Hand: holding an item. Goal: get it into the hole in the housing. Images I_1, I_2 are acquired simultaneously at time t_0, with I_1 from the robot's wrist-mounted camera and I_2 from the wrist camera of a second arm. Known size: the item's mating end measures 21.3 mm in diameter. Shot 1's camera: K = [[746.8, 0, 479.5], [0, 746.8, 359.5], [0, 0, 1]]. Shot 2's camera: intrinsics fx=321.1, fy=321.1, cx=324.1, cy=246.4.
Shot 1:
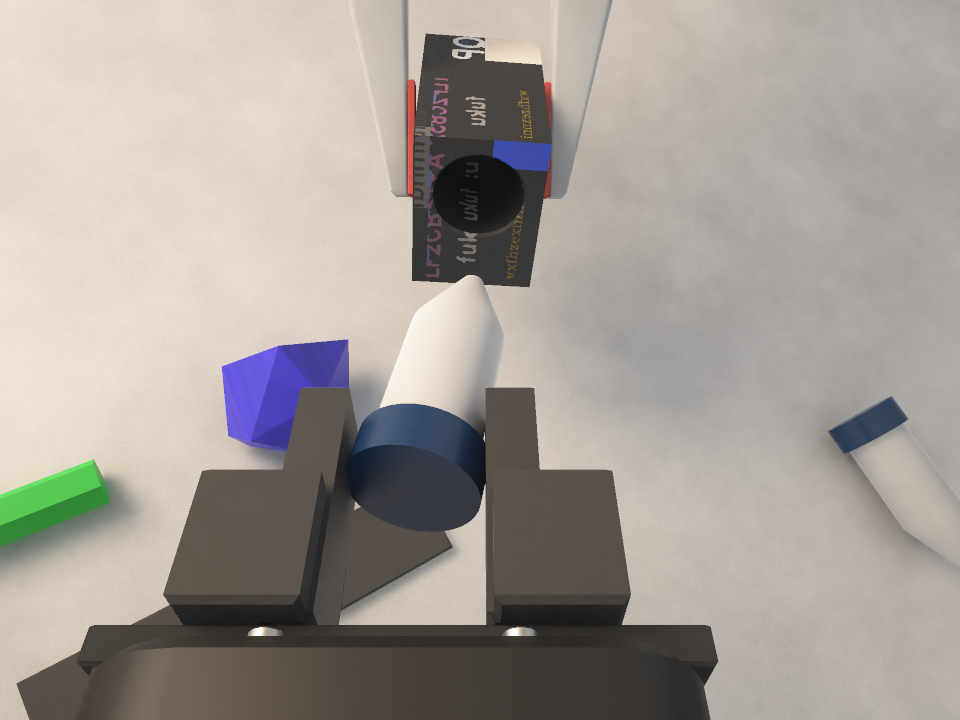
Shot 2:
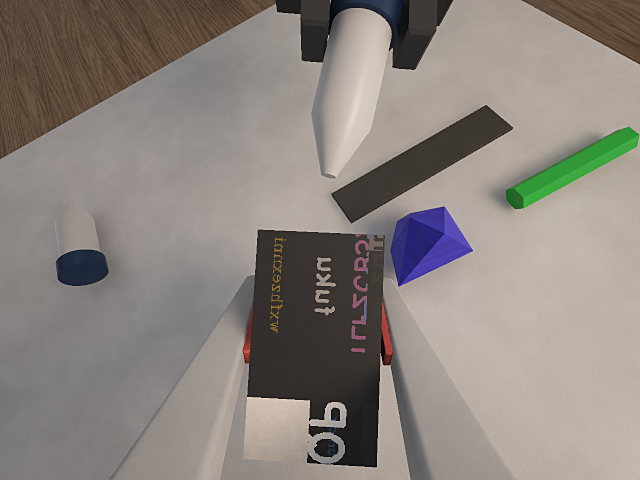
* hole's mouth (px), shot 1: [478, 197]
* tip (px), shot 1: [472, 283]
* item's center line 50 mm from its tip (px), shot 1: [426, 441]
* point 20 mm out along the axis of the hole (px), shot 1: [478, 246]
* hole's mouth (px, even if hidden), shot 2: [322, 238]
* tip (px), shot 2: [328, 175]
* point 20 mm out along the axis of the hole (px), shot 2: [325, 175]
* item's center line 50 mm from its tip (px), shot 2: [360, 38]
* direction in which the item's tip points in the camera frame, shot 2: [-0.22, 0.97, -0.04]
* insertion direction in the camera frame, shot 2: [-0.05, 1.00, -0.07]
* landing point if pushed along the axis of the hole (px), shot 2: [325, 241]
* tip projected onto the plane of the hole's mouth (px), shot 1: [473, 227]
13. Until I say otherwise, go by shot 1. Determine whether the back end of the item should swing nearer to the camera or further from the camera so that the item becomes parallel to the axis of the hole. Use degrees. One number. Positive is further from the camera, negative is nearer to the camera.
2
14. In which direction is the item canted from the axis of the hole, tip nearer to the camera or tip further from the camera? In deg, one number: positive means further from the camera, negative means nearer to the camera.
2
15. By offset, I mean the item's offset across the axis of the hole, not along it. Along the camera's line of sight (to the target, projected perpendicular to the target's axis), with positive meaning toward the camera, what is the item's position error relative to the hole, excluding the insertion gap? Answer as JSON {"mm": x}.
{"mm": -9.2}
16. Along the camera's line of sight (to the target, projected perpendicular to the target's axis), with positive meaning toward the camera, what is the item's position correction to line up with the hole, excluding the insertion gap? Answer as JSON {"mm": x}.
{"mm": 9.2}
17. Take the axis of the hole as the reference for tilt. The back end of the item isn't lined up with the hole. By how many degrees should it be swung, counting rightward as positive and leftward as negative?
+10°
